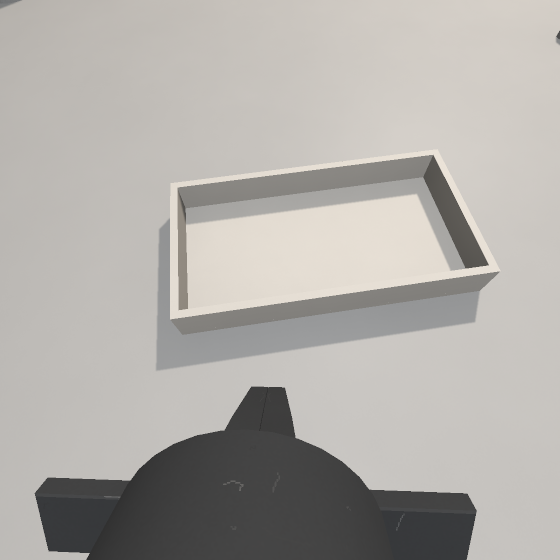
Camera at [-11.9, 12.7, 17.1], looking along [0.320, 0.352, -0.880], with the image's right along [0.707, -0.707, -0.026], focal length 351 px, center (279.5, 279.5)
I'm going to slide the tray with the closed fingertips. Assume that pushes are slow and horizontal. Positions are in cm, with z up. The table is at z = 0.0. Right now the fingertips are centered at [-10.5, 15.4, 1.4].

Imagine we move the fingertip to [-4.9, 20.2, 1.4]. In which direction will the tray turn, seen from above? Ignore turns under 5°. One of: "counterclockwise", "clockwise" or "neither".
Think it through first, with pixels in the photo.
The push goes from [268, 393] to [281, 249].
In the photo, it goes mostly up.
The center of mass is at [318, 239]. Projected to the push's height, it's at [319, 231].
The push's line passes left of the center of mass.
Pushing up, left of the center of mass, turns it clockwise.
Answer: clockwise
